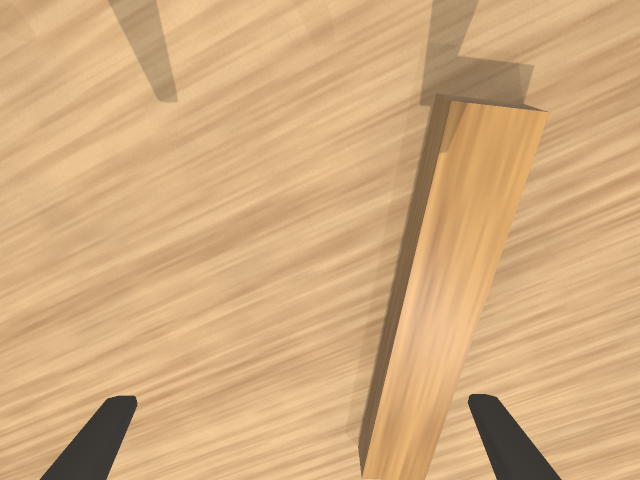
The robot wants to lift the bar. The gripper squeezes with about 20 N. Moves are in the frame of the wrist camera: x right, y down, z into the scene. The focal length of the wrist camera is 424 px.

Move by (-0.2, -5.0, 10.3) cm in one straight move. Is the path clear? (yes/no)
no

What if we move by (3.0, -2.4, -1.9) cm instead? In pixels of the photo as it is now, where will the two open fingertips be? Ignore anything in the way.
(230, 331) and (620, 331)

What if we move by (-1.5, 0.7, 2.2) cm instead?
(120, 395) and (401, 394)
